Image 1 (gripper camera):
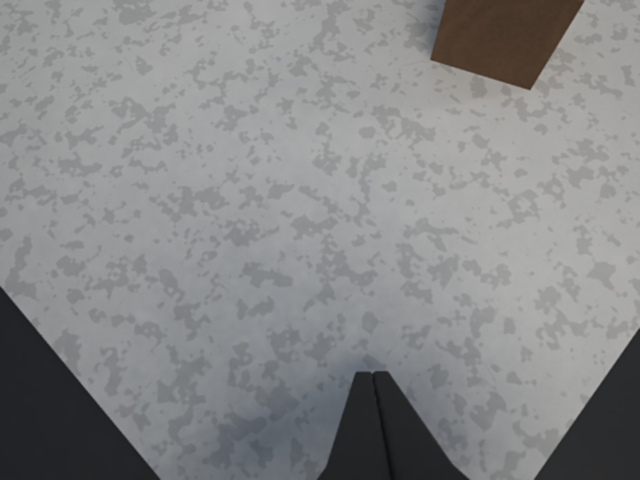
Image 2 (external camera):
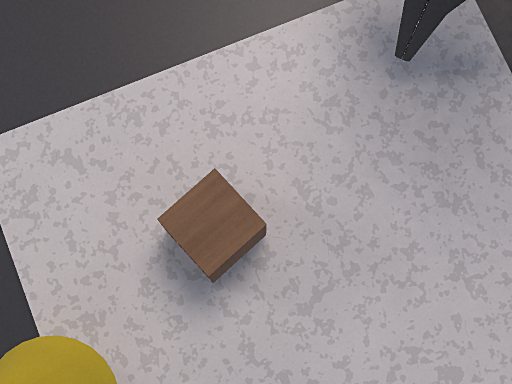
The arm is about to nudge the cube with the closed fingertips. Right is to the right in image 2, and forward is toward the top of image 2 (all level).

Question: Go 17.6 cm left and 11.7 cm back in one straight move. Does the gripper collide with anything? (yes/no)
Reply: yes
